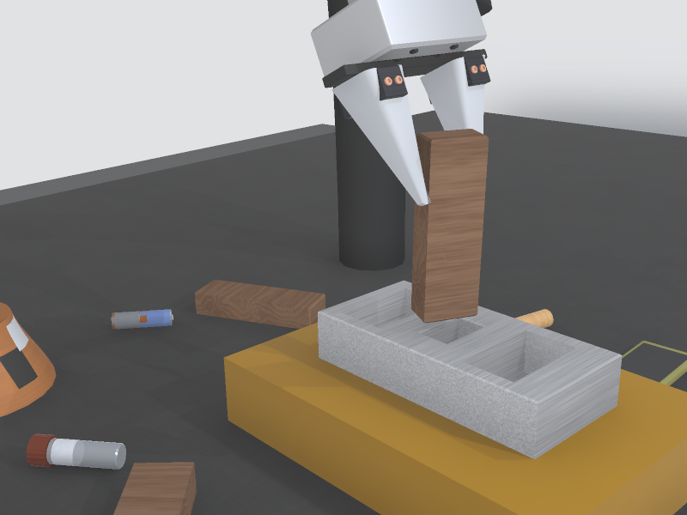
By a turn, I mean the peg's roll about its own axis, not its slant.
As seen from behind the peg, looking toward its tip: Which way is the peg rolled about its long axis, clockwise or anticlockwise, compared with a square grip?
clockwise
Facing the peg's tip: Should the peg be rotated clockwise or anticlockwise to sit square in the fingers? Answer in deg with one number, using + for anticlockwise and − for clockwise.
-25
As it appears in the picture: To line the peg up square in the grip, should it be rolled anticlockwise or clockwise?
anticlockwise
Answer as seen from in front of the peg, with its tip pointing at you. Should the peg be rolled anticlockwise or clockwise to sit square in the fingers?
clockwise
